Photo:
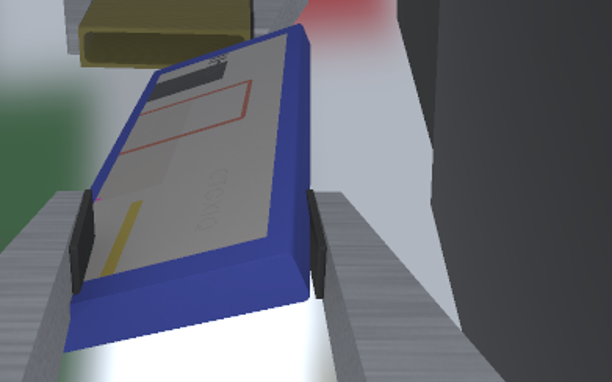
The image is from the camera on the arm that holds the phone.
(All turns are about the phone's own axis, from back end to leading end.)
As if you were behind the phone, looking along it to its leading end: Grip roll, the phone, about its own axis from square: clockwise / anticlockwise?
anticlockwise
